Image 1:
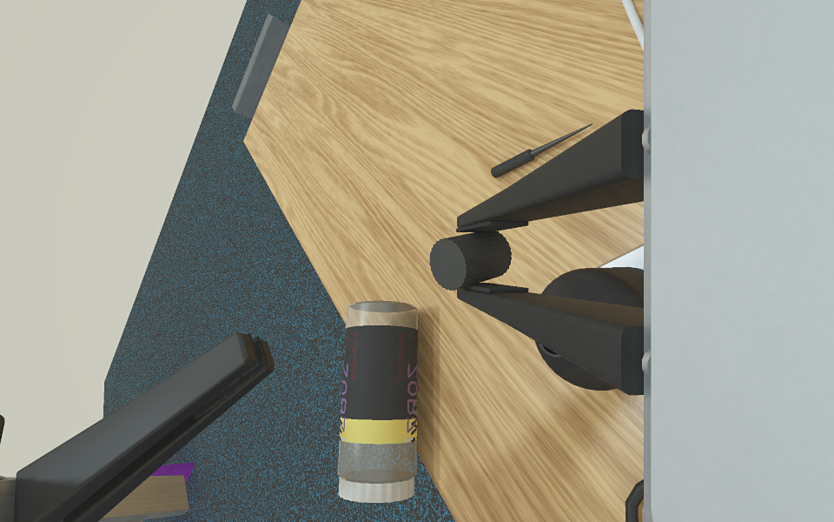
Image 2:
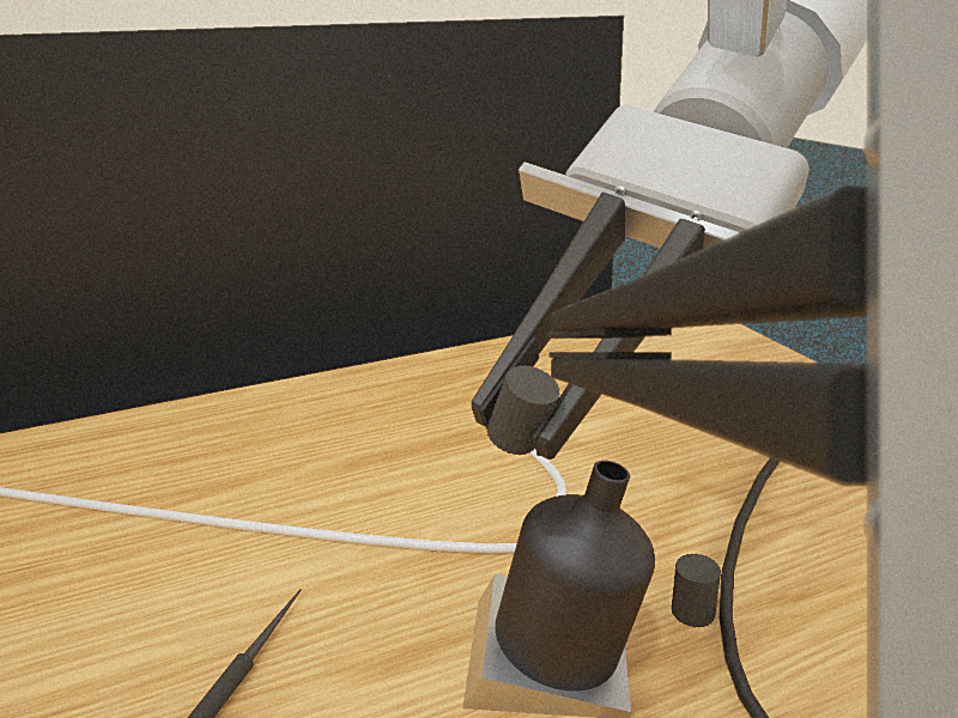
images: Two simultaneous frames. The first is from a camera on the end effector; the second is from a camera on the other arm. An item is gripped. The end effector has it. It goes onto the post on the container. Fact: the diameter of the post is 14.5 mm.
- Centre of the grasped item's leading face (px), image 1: (492, 253)
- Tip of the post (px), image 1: (554, 339)
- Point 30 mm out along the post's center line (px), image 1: (515, 351)
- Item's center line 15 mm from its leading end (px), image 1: (467, 259)
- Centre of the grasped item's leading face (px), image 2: (512, 435)
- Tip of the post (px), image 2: (612, 470)
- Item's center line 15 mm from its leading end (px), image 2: (524, 406)
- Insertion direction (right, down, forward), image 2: [-0.20, 0.88, 0.42]
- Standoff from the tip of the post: 8.6 mm
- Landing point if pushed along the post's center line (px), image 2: (507, 454)
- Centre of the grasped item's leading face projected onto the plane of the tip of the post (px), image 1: (503, 253)
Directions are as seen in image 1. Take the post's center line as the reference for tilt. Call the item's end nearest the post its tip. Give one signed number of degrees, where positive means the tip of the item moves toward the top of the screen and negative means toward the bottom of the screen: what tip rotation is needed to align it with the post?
-9
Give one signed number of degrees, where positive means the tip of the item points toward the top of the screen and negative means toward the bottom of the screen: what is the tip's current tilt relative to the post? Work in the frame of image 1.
9
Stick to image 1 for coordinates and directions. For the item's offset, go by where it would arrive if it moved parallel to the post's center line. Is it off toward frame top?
Yes
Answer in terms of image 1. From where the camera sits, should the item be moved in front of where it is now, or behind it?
in front
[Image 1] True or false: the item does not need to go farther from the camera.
True
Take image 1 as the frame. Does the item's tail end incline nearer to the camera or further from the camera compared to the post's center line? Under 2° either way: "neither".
Further
